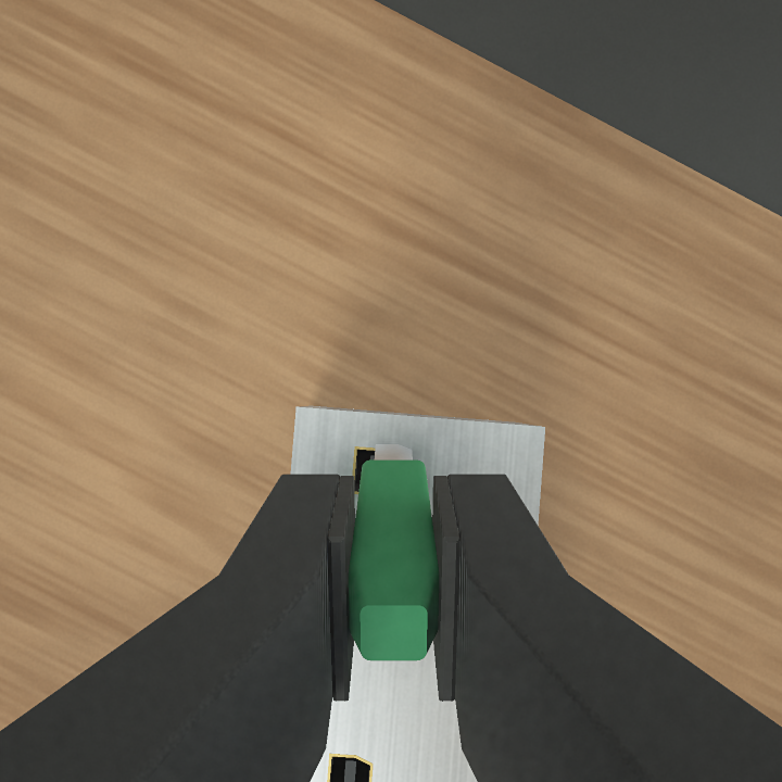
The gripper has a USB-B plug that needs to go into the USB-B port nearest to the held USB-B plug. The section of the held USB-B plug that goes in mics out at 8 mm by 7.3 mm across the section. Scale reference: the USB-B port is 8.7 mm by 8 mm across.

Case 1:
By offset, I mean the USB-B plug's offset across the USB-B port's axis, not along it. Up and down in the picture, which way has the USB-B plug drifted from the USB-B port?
Up
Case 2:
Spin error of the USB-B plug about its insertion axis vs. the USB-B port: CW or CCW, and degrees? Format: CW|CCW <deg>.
CCW 5
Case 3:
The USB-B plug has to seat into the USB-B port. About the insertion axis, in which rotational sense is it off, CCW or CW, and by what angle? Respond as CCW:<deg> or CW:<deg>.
CCW:5
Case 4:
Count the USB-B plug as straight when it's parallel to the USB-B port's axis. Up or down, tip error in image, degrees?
Up 17°
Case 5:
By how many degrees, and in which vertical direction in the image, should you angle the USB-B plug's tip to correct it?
17° down
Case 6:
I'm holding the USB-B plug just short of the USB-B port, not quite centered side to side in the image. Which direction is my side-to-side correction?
Leftward.
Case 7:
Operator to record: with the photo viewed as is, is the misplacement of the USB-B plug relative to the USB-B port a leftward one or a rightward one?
Rightward
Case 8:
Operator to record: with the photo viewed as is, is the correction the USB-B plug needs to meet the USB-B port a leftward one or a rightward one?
Leftward
